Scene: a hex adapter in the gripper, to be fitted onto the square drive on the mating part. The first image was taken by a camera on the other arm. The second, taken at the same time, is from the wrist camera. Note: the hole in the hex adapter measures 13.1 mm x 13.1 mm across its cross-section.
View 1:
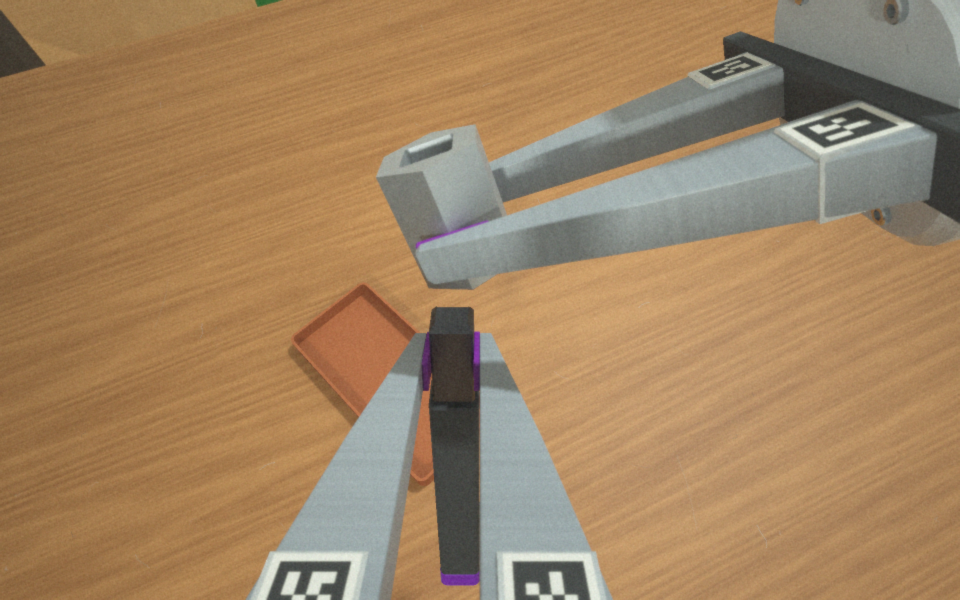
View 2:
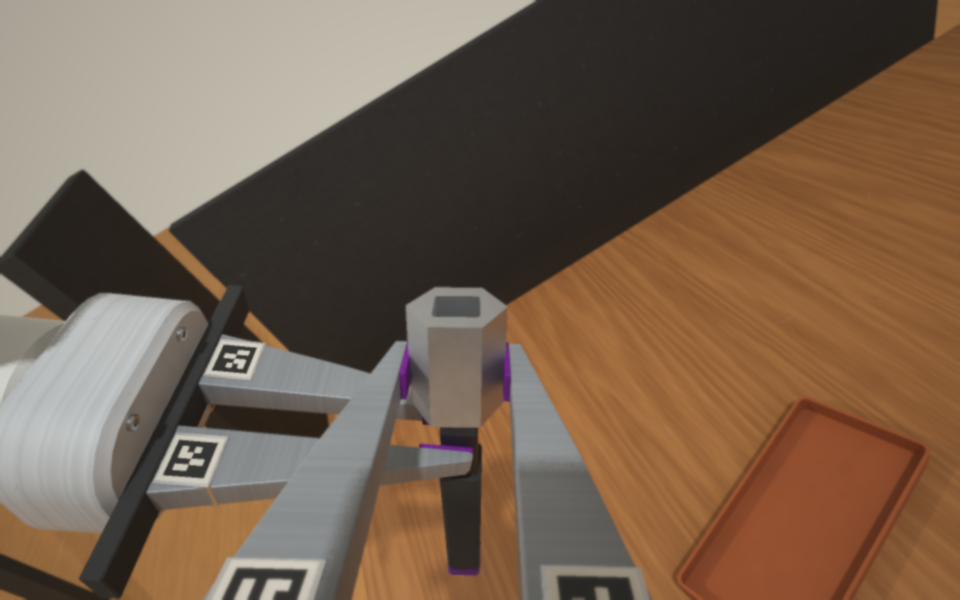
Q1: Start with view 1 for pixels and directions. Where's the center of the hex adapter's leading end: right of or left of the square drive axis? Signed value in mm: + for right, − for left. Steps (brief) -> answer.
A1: Leading end at (473, 262), square drive at (451, 316)
Gap along the axis ≈ 17.7 mm
Pushed straight on, it lands at (473, 315)
Its miss has a component of 21.6 px right
Scale that way ≈ 3.47 px/mm
Offset = 21.6 / 3.47 = 6.2 mm
Answer: 6.2
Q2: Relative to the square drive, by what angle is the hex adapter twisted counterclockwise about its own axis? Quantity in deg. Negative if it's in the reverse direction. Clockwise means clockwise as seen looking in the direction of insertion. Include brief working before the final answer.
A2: Across its leading end, its midline runs from (430, 275) to (516, 248)
Matched to the square drive, that would run from (430, 275) to (516, 249)
So it's rolled about 1° counterclockwise
Answer: 1
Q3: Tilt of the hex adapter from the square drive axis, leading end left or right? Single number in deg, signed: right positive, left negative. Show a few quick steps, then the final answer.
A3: Leading end at (473, 262)
30 mm back along its center line: (431, 159)
If it were straight, that would be at (472, 153)
The difference has a component of 41.3 px left
At about 4.18 px/mm, that's 41.3 / 4.18 = 9.9 mm
Its tail end leans asin(9.9 / 30) = 19° that way, so its leading end points right
Answer: 19
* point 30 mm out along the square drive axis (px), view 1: (448, 221)
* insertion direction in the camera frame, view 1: [0.00, 0.83, 0.56]
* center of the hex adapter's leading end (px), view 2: (457, 401)
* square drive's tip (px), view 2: (459, 416)
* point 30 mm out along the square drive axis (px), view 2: (457, 360)
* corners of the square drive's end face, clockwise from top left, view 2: (444, 403), (475, 403), (474, 430), (442, 430)
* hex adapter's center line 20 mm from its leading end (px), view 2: (457, 345)
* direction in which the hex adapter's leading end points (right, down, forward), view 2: [-0.01, 0.90, 0.44]
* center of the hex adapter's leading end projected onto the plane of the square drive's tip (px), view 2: (458, 432)
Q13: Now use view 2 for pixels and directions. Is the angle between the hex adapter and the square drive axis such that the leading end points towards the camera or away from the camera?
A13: towards
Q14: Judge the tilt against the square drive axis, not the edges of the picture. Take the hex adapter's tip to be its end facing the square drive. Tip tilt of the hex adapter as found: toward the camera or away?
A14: As found, the tip is tilted 19° toward the camera.
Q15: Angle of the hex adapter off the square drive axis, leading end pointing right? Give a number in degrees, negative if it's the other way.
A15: -1
